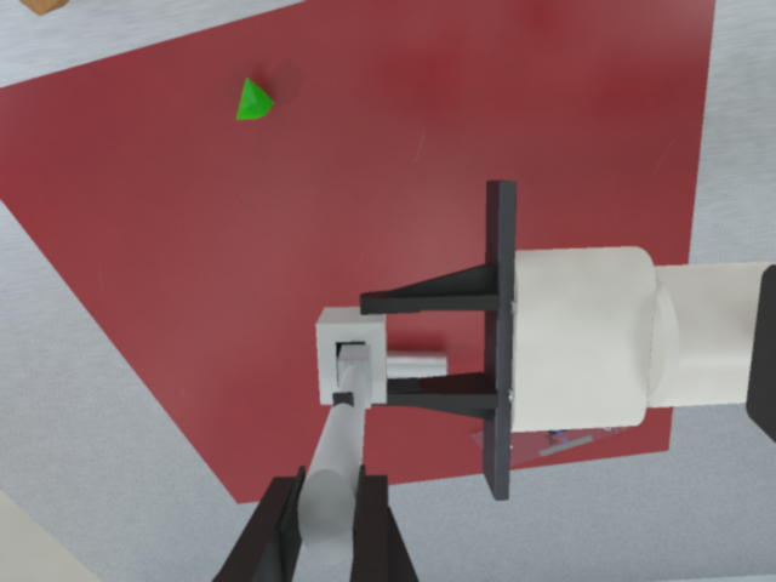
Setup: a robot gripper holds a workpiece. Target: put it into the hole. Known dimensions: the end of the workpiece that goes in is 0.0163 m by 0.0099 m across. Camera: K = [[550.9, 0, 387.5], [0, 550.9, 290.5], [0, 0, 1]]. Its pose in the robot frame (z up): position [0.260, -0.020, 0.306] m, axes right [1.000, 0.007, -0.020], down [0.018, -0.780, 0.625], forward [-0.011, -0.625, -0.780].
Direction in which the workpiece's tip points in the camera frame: [0.02, -0.22, 0.98]
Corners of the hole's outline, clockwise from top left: [335, 341], [365, 341], [367, 386], [337, 387]
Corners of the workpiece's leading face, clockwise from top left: [343, 345], [370, 344], [371, 386], [345, 387]
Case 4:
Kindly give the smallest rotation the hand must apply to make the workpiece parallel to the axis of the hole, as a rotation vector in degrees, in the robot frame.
[0, 0, 0]
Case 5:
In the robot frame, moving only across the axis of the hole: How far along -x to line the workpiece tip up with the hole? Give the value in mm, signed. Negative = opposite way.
2
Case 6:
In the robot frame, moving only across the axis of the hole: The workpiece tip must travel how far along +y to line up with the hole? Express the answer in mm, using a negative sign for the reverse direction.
0
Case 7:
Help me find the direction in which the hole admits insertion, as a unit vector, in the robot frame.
[0.00, -0.44, -0.90]
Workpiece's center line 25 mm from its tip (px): [352, 395]
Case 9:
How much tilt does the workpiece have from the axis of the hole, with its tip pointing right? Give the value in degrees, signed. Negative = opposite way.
0
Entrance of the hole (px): [351, 364]
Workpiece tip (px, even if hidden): [357, 366]
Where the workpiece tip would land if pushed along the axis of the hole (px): [358, 365]
